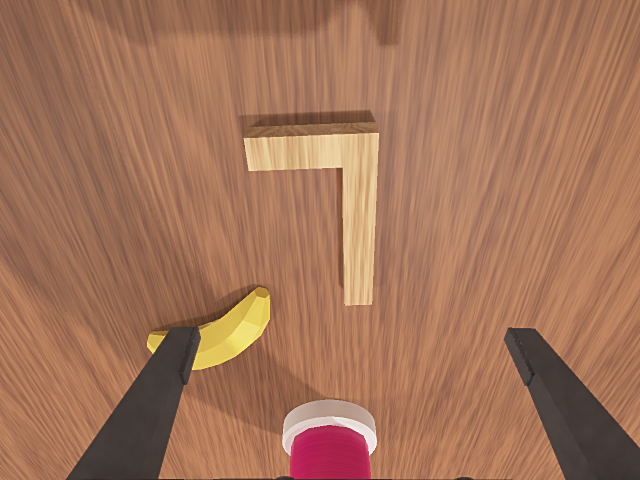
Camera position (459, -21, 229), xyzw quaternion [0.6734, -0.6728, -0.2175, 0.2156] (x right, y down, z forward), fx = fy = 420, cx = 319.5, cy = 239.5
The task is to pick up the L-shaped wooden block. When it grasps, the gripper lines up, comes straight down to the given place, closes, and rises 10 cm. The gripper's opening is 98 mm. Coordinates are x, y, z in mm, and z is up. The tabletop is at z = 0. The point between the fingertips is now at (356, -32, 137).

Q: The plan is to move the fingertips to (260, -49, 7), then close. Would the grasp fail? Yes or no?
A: No

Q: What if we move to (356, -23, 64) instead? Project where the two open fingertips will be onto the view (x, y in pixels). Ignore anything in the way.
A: (218, 211) and (430, 212)

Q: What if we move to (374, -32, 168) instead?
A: (156, 380) and (572, 381)

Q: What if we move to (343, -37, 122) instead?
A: (229, 325) and (496, 326)

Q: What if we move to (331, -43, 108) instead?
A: (253, 320) and (492, 321)
